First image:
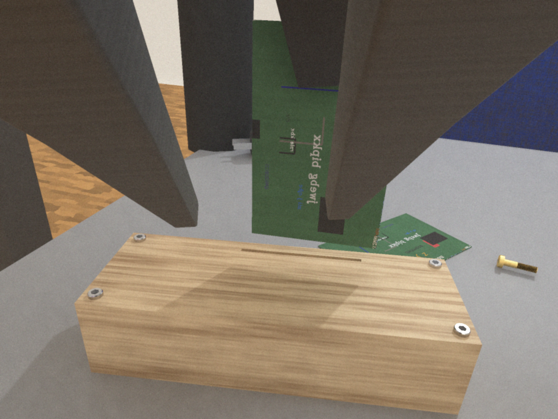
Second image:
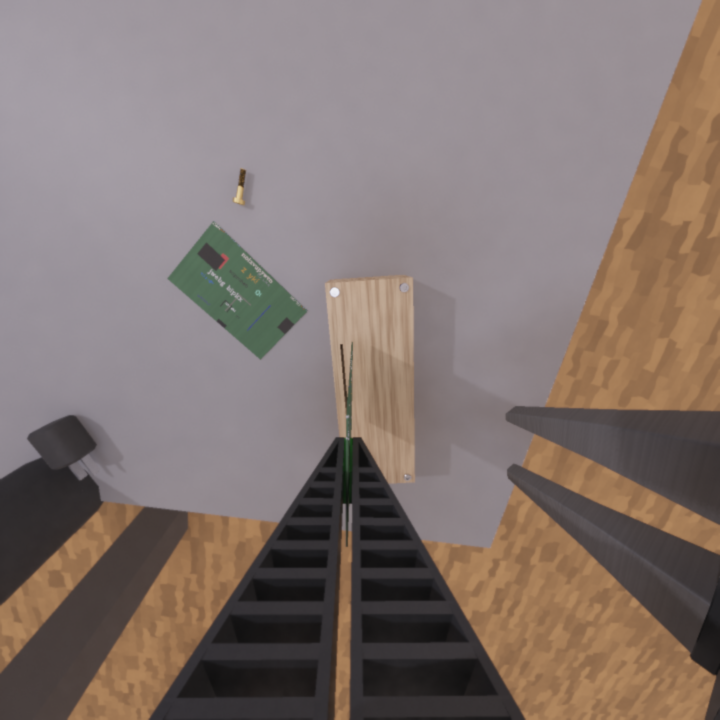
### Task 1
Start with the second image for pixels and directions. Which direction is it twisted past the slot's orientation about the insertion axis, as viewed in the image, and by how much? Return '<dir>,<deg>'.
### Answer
clockwise,5
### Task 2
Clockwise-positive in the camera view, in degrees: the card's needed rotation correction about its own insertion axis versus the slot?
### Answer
-5°
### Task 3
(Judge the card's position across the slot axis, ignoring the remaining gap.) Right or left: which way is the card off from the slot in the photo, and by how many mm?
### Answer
Right, 4.5 mm
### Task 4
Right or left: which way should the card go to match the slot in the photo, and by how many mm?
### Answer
Left, 4.5 mm
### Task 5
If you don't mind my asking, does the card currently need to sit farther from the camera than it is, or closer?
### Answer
farther
